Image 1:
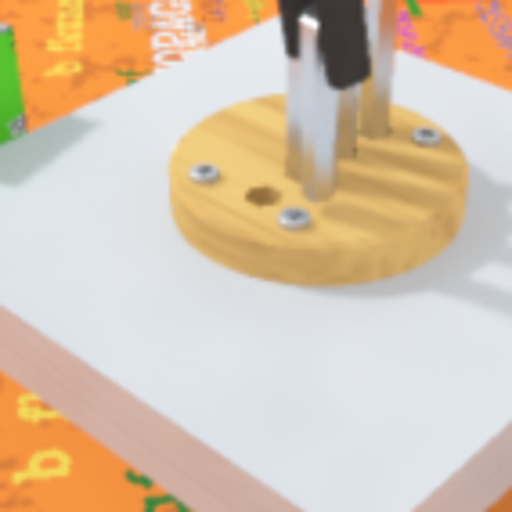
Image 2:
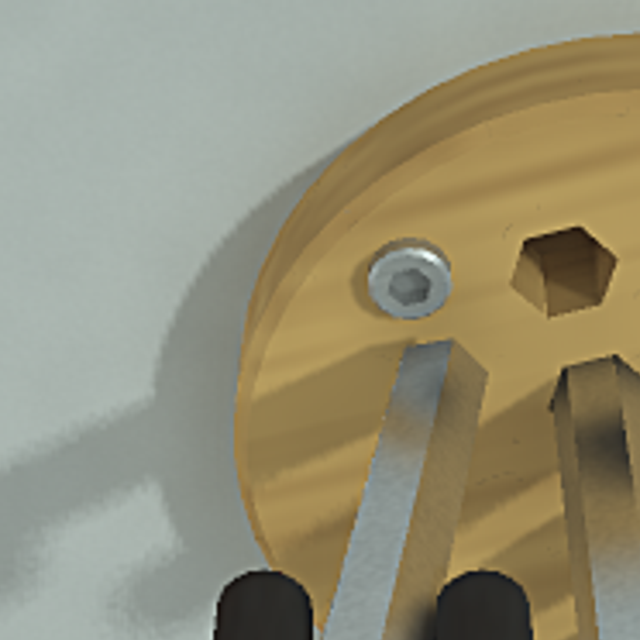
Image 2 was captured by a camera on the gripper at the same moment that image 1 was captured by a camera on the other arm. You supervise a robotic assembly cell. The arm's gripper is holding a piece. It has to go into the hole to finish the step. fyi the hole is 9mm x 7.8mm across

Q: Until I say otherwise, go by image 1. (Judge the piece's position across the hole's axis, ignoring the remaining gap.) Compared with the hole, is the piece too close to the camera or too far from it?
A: Too close

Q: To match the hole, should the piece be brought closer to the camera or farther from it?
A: Farther

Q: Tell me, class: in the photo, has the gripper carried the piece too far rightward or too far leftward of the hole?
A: It has carried it too far rightward.

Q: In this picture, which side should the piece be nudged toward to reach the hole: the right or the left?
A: It should be nudged toward the left.

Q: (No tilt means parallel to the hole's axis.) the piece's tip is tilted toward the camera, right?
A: no

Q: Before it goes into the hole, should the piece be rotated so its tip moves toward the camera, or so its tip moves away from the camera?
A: It should be rotated so its tip moves toward the camera.

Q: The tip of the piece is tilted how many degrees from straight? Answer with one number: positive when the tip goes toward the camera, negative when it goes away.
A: -10°
